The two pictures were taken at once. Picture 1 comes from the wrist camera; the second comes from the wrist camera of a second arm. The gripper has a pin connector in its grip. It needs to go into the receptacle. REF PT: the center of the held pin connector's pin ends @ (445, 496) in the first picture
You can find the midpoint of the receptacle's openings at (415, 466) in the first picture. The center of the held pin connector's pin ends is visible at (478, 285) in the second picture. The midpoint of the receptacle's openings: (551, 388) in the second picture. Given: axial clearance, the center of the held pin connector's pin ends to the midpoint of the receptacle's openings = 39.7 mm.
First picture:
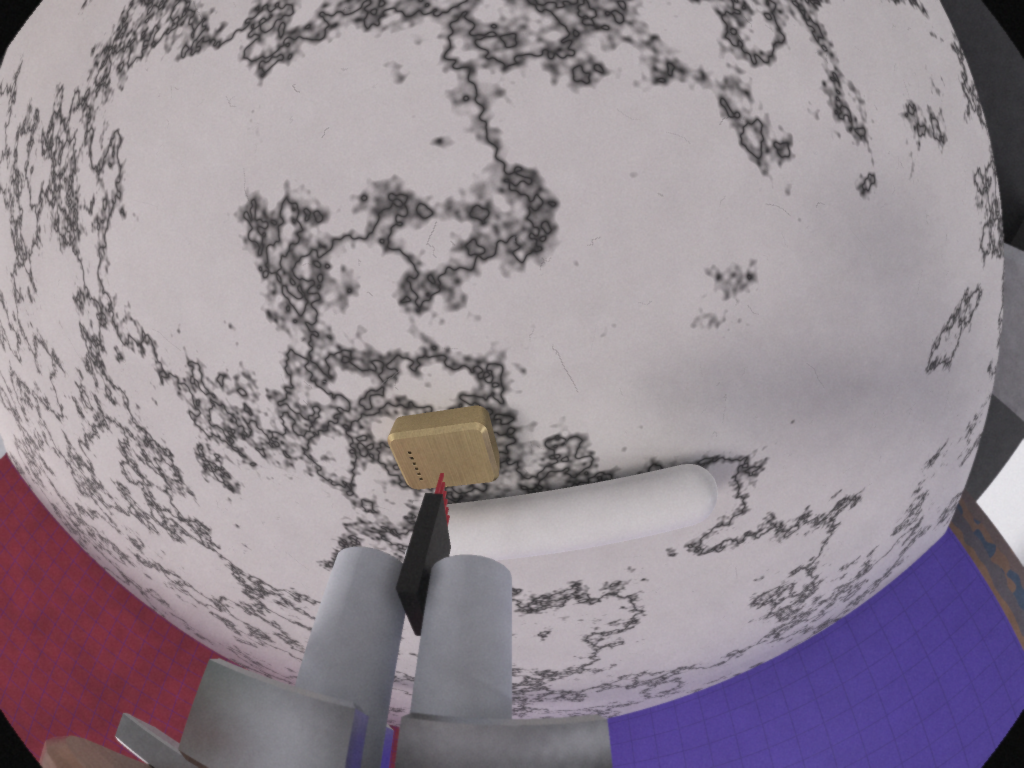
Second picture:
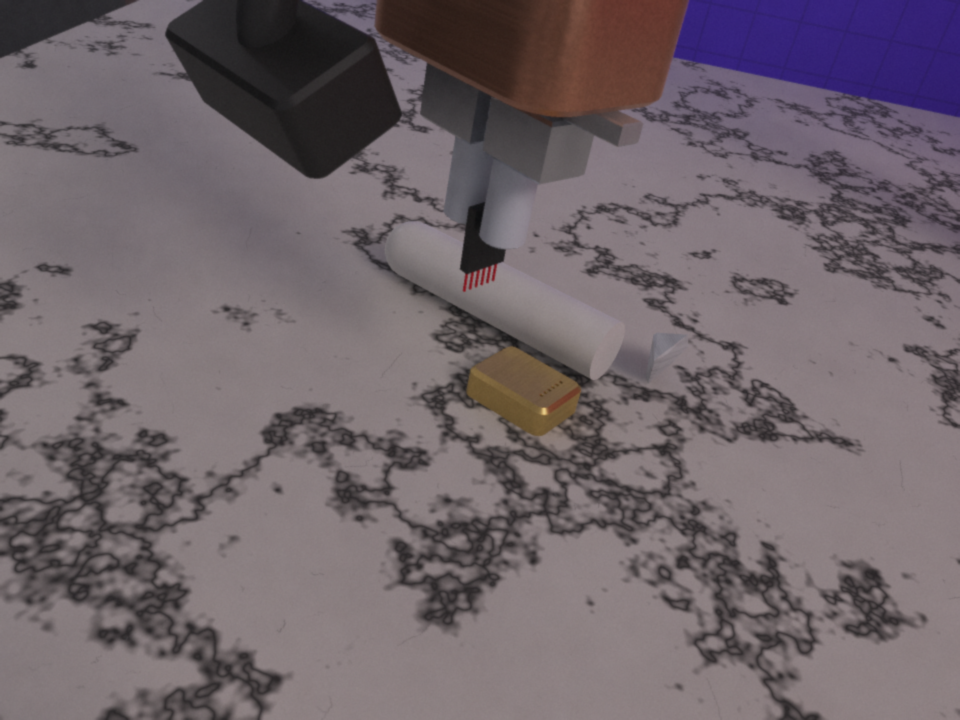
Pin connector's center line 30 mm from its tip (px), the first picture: (416, 611)
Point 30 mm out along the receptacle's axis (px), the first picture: (396, 532)
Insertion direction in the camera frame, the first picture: [0.00, -0.50, 0.87]
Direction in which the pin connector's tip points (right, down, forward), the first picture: [0.03, -0.43, 0.90]
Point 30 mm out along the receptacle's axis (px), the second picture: (569, 319)
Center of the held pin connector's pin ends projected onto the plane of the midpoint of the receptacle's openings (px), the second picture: (460, 381)
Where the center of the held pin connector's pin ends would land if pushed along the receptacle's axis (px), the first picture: (463, 401)
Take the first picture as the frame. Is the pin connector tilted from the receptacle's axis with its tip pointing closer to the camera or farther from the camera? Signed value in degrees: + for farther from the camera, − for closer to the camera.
3
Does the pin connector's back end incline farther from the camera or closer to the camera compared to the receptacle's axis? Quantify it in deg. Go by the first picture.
Closer, 3 deg
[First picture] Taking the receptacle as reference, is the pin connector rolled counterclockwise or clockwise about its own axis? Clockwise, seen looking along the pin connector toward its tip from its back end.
Clockwise
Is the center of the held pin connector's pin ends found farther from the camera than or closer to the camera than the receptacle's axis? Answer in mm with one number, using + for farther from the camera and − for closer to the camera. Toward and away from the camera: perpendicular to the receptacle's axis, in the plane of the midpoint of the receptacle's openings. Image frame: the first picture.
-32.3
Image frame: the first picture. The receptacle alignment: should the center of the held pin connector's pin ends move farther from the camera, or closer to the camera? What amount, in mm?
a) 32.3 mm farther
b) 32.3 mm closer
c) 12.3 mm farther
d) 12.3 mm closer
a
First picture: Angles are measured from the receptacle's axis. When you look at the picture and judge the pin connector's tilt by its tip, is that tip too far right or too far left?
The tip is too far right.
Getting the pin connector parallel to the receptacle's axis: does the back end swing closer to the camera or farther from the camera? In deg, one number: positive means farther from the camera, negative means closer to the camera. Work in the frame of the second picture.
4
